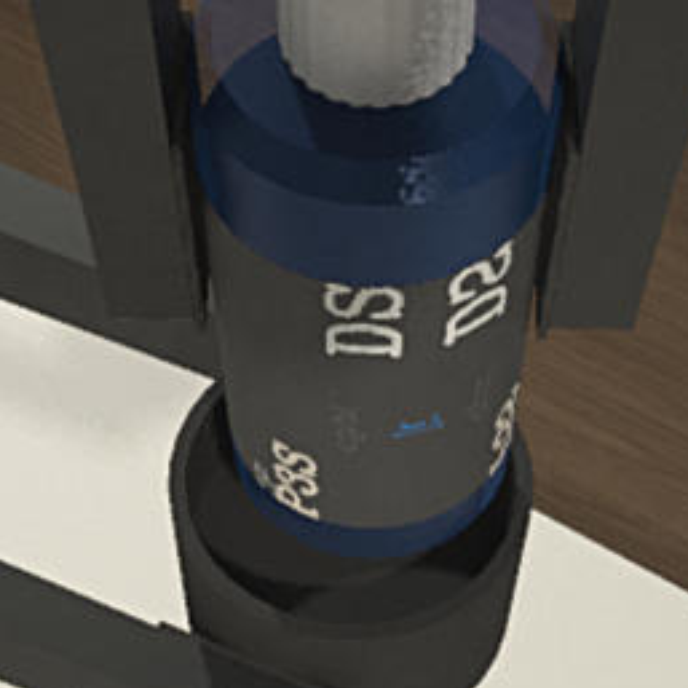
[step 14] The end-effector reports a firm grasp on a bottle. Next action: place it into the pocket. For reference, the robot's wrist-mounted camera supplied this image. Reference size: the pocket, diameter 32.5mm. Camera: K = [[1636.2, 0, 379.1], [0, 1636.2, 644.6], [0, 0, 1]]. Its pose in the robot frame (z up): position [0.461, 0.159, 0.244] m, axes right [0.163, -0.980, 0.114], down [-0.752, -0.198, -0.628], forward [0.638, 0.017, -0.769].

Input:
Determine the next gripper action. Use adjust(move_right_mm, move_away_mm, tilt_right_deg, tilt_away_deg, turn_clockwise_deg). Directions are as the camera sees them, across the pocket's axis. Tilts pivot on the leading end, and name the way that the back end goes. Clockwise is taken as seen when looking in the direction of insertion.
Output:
adjust(-1.8, -2.1, 1, 2, 0)

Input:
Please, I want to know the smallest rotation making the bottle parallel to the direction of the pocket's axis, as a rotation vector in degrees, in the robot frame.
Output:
[1, 2, 0]

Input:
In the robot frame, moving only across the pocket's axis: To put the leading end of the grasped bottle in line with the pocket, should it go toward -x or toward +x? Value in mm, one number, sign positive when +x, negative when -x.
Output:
-2.3

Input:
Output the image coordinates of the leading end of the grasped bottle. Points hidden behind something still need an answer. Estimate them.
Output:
(371, 448)

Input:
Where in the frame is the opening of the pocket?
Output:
(351, 477)

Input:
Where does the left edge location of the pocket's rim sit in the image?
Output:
(185, 471)

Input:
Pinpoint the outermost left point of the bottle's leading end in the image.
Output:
(256, 445)

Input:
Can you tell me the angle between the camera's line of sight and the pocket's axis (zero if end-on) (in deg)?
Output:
33

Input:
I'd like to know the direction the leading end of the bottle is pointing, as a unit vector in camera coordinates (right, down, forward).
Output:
[-0.01, 0.43, 0.90]

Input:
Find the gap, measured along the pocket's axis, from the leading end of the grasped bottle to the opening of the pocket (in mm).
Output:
2.1

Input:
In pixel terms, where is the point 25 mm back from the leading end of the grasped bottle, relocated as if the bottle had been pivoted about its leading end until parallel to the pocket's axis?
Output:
(379, 280)

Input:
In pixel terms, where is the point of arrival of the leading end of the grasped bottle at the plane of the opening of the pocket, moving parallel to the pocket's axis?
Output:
(370, 460)
